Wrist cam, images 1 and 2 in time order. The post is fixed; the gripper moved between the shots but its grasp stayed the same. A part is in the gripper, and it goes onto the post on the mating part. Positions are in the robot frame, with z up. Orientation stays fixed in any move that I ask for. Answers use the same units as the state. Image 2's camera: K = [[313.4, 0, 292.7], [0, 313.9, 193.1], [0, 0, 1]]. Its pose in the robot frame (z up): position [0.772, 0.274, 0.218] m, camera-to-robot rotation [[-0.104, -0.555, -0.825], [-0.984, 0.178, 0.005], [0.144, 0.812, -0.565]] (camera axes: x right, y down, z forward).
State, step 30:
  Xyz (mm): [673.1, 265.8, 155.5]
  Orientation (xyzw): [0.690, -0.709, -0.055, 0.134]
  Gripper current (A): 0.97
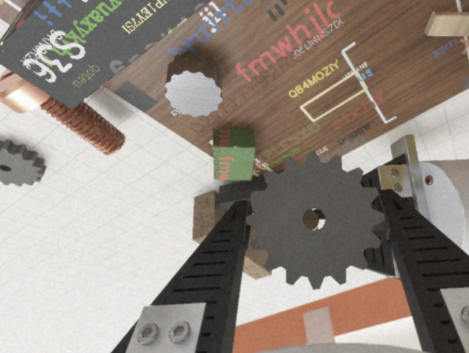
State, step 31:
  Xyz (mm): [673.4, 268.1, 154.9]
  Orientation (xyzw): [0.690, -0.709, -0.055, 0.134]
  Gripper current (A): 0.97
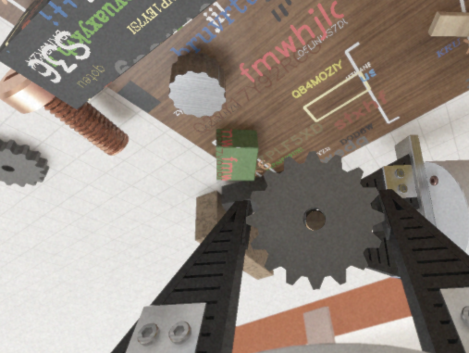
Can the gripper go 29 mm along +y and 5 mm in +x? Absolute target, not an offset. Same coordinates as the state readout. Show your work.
Now at [673.4, 268.1, 154.9]
Move by [5.0, 29.0, 0.0]
x: 673.4 + 5.0 = 678.4
y: 268.1 + 29.0 = 297.1
z: 154.9 + 0.0 = 154.9
Answer: [678.4, 297.1, 154.9]

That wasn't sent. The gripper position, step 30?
[673.1, 265.8, 155.5]
